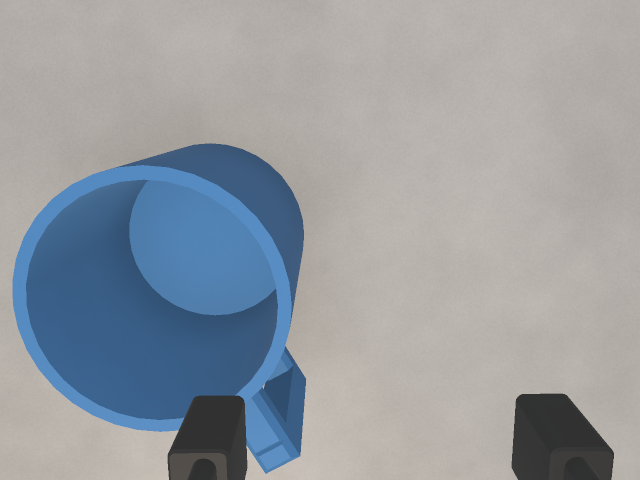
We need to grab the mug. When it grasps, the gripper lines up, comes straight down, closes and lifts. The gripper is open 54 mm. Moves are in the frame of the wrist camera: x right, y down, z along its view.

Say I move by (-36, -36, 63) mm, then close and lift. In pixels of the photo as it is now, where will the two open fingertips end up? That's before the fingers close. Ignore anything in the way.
(156, 252) and (330, 250)

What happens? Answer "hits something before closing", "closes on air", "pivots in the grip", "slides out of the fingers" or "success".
success

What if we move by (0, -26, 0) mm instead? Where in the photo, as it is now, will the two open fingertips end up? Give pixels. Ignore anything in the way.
(246, 307) and (512, 305)
